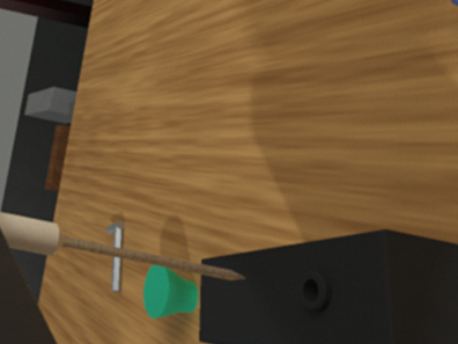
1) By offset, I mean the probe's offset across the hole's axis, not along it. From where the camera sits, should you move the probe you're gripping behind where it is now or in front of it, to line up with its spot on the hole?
Behind

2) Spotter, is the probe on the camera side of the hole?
Yes

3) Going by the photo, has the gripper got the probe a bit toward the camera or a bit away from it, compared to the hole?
A bit toward the camera, 4.3 mm.
